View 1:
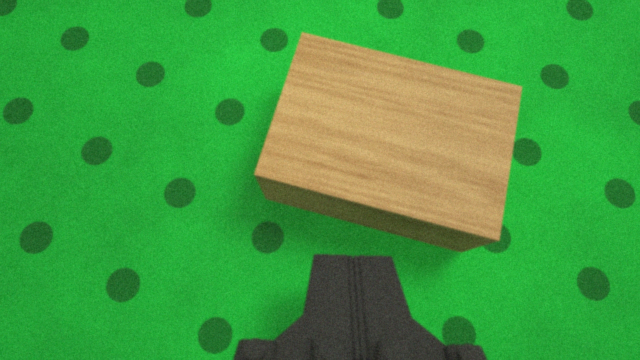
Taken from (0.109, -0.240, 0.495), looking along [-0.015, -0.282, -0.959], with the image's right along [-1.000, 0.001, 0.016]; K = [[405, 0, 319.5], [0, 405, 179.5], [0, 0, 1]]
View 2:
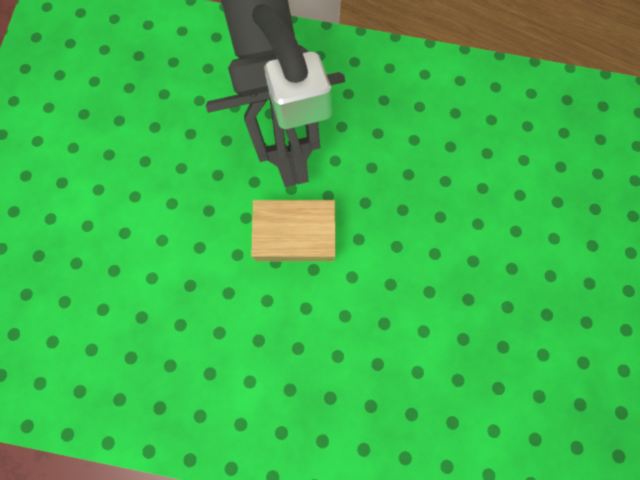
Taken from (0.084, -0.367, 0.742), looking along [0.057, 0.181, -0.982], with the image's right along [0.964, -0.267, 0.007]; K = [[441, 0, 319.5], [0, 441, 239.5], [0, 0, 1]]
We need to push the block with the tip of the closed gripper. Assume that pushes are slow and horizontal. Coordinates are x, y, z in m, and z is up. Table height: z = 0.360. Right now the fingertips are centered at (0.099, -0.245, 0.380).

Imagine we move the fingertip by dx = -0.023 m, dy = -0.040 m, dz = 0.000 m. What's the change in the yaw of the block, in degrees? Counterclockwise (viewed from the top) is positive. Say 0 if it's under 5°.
21
